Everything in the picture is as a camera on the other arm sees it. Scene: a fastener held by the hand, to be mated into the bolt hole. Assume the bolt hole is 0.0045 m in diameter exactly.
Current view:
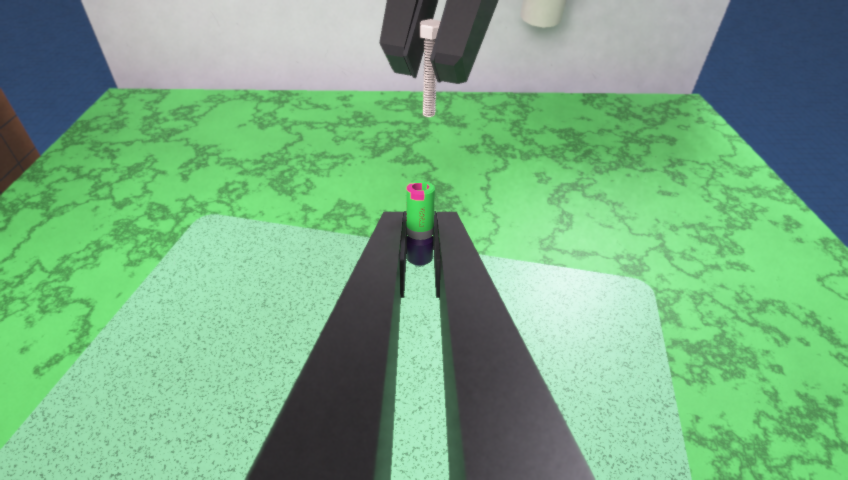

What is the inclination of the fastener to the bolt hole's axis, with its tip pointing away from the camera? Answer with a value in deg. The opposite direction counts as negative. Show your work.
Tip at (429, 114)
20 mm back along its center line: (431, 26)
If it were straight, that would be at (431, 23)
The difference has a component of 2.4 px toward the camera
At about 0.84 px/mm, that's 2.4 / 0.84 = 2.9 mm
Its back end leans asin(2.9 / 20) = 8° that way, so its tip points away from the camera
Answer: +8
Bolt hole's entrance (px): (420, 186)
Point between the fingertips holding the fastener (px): (422, 69)
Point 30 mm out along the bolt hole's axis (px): (422, 65)
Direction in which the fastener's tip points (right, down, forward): [-0.01, 0.75, 0.66]
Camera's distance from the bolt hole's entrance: 12.6 cm
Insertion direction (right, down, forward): [-0.01, 0.84, 0.55]
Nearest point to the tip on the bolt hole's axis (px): (421, 115)
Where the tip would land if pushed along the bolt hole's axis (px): (427, 185)
